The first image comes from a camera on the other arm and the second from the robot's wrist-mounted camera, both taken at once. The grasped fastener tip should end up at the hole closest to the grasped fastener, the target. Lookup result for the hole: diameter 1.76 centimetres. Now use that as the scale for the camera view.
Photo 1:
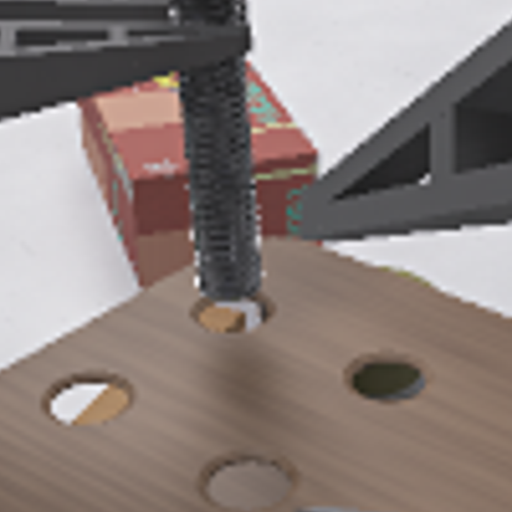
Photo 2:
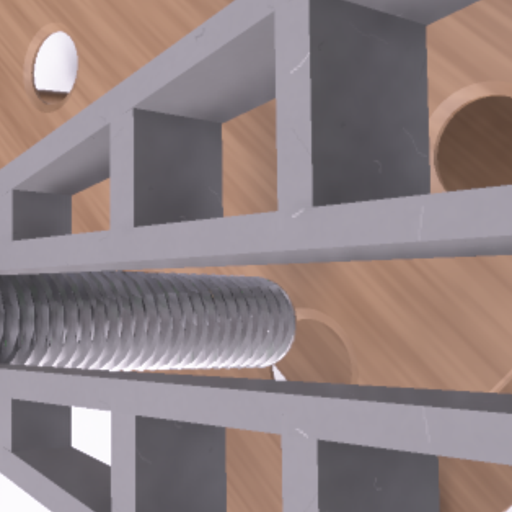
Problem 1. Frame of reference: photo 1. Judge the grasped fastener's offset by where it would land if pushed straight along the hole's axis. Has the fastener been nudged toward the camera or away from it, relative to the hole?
Toward it
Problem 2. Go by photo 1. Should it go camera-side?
No.
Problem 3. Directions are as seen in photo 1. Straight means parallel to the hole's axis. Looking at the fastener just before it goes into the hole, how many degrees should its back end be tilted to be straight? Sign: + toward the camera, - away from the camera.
-2°
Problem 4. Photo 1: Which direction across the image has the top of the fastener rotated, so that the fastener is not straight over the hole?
Left
